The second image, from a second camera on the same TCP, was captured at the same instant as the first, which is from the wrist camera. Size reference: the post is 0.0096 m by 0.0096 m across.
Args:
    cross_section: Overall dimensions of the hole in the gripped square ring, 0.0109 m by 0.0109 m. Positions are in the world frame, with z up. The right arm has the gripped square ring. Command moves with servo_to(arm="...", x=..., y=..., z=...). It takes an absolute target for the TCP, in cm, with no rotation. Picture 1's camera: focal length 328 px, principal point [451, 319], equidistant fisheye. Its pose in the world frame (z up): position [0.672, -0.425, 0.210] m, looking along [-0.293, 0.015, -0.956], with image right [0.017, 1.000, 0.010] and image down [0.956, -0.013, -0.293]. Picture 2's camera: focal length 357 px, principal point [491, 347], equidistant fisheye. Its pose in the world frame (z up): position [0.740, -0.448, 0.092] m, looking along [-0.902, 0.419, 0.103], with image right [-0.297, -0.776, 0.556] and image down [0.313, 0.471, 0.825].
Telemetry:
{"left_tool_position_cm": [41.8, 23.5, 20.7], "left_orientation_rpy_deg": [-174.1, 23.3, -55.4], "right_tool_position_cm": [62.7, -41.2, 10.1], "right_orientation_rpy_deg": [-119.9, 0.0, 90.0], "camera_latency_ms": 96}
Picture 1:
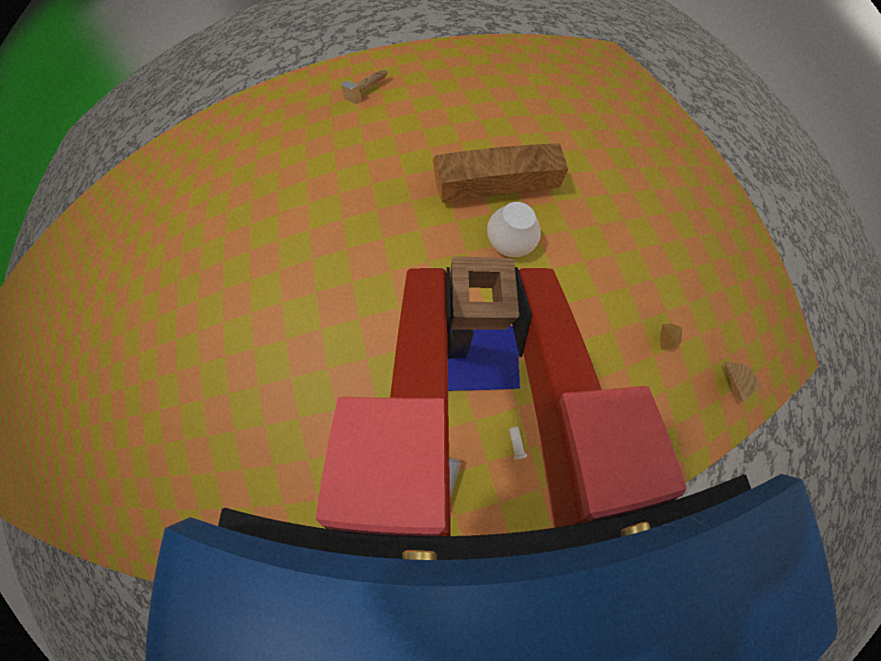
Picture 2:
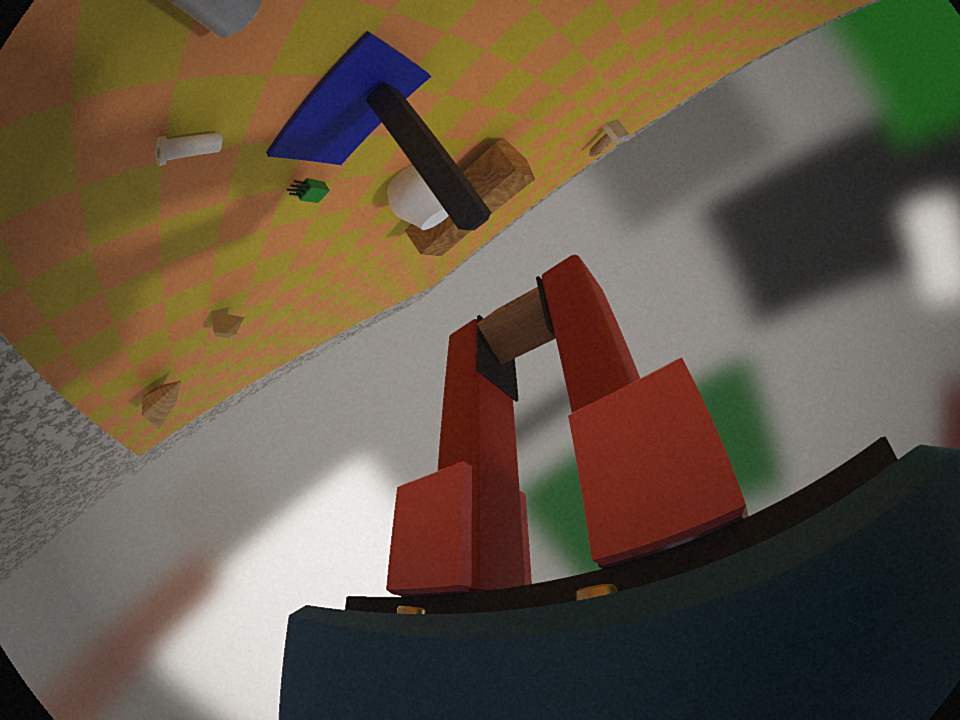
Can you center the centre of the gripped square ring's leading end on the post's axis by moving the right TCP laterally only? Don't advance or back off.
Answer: servo_to(arm="right", x=62.7, y=-41.6, z=10.1)
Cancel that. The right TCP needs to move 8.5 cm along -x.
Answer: servo_to(arm="right", x=54.2, y=-41.2, z=10.1)
